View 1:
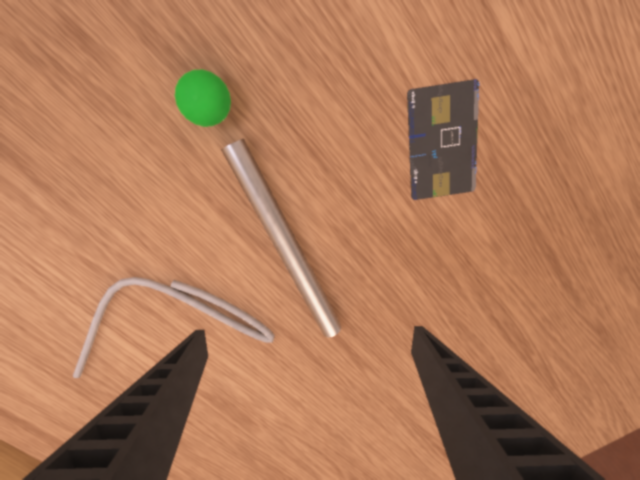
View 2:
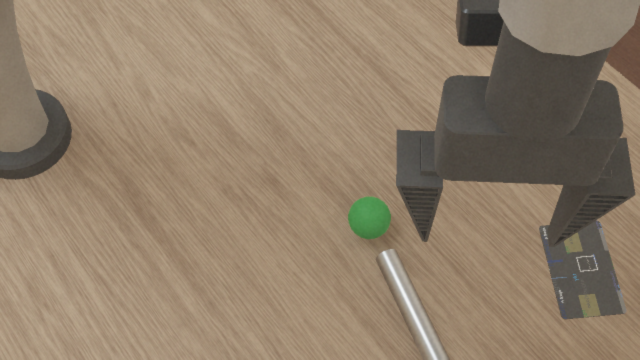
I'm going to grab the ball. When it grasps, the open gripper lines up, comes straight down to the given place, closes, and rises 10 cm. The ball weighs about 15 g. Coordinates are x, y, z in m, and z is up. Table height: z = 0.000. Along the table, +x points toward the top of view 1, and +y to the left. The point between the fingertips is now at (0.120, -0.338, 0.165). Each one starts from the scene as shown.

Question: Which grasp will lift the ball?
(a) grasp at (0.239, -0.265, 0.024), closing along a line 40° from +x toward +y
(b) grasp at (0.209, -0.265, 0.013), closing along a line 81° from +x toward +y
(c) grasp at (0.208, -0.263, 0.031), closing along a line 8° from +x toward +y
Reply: (b)

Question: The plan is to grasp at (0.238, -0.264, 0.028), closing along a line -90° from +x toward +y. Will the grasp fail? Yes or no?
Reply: Yes

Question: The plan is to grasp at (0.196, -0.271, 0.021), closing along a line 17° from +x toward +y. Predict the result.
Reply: It's held firmly, and lifts cleanly.

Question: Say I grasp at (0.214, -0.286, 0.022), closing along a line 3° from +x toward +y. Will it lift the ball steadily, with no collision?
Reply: No.

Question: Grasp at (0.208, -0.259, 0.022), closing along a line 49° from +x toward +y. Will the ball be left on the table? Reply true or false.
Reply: false

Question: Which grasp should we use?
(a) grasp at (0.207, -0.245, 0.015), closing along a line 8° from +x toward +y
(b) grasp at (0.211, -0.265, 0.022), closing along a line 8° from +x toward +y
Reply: (b)
